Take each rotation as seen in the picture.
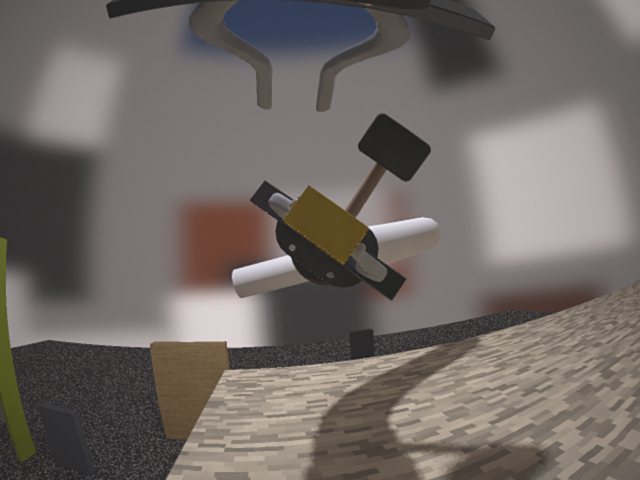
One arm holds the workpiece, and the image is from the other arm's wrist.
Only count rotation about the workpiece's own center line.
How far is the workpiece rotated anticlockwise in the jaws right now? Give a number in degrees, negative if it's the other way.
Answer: -1
